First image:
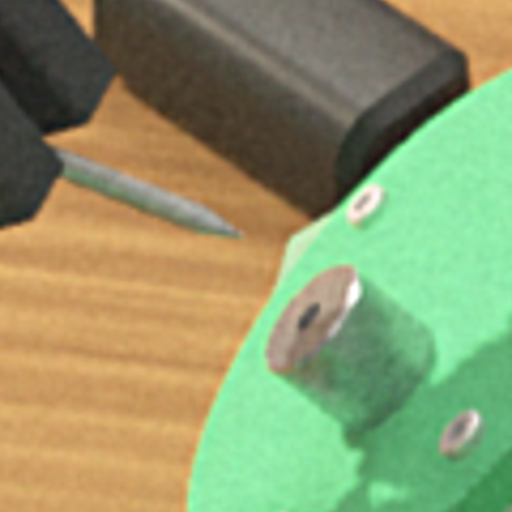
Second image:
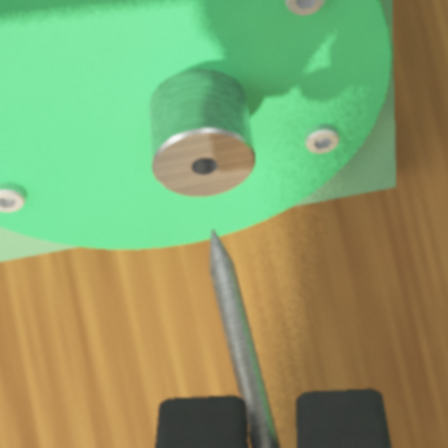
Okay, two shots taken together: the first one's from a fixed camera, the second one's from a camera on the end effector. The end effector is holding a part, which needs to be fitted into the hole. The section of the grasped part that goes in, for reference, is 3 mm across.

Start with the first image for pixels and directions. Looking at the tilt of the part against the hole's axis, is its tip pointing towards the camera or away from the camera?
towards
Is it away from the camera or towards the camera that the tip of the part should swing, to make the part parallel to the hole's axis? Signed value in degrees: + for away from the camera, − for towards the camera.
7.6
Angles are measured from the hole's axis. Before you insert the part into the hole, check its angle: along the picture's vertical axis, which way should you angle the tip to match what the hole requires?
Down
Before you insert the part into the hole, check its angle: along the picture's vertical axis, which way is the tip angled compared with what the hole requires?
Up
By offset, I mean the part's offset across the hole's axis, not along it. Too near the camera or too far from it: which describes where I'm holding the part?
Too near the camera.
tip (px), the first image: (240,236)
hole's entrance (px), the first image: (309,316)
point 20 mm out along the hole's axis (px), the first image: (165,202)
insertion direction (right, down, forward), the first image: [0.69, 0.56, 0.45]
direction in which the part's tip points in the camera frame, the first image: [0.88, 0.35, 0.32]
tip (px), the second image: (212,229)
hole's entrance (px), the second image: (204,166)
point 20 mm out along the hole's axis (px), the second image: (218,301)
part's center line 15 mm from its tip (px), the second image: (244,358)
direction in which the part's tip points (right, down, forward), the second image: [-0.26, -0.83, 0.49]
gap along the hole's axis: 12.6 mm
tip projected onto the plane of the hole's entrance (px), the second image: (204,149)
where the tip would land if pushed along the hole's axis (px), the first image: (329,307)
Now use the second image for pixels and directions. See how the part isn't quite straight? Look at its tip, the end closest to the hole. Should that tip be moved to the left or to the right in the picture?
Right
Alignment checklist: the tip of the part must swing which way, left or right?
right
